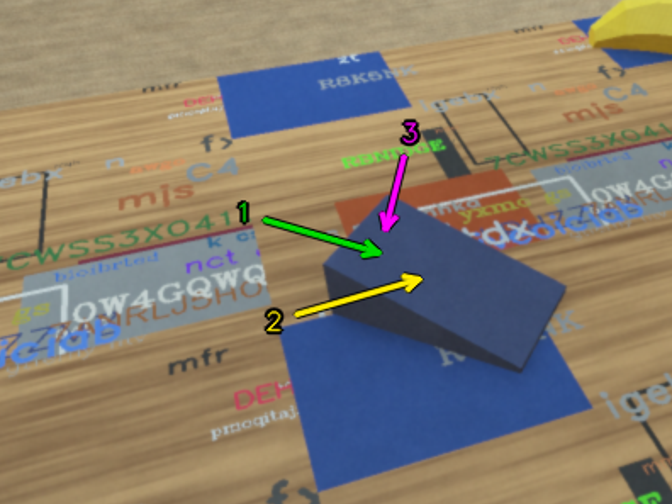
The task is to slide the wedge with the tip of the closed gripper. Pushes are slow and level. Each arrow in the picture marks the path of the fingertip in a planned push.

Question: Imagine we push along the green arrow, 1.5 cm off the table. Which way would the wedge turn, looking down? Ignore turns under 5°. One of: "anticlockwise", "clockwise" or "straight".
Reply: straight

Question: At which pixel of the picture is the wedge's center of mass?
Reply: (426, 278)

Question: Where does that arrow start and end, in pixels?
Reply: From (265, 220) to (378, 252)
